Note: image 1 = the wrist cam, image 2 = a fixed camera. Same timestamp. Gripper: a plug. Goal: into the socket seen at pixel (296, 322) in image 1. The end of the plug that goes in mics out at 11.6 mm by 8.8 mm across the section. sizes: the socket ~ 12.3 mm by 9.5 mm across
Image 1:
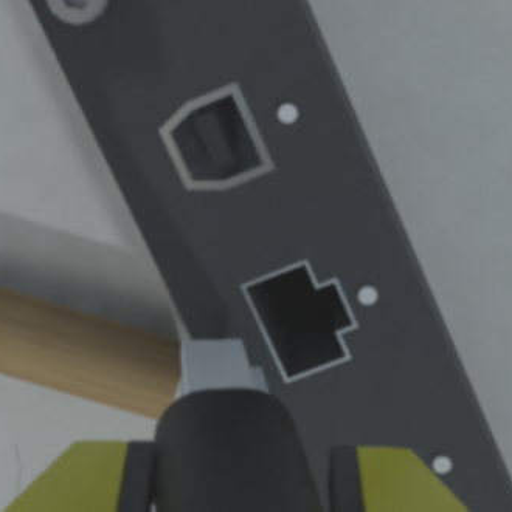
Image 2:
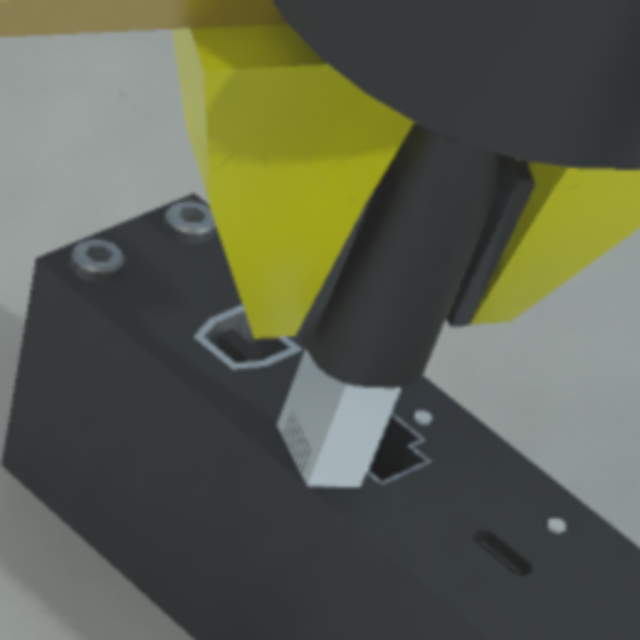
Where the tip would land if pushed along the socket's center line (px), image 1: (212, 370)
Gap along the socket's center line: 0.0041 m
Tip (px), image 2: (317, 457)
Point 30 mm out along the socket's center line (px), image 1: (303, 475)
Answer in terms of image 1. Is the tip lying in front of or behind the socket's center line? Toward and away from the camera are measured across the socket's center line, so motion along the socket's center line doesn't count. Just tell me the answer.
Behind
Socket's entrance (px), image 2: (369, 443)
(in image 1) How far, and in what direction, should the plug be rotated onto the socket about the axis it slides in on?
24.6 degrees counterclockwise
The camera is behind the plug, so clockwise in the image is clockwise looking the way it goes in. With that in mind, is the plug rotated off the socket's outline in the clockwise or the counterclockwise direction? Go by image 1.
It's rotated off in the clockwise direction.
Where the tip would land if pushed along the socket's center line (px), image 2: (310, 484)
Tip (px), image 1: (210, 388)
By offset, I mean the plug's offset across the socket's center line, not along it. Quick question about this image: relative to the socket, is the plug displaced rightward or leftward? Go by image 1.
It's displaced leftward.
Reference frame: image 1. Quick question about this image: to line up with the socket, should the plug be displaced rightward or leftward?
It should be displaced rightward.
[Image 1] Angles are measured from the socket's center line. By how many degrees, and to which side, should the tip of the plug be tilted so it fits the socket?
8.1° to the right
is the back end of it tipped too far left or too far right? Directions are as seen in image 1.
right
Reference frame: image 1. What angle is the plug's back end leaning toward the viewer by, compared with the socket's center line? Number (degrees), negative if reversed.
3.4
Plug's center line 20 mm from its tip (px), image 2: (372, 316)
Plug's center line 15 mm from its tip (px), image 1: (223, 457)
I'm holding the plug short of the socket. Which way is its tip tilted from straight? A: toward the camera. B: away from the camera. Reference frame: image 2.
A
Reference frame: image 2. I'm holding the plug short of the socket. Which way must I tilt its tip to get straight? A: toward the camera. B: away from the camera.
B
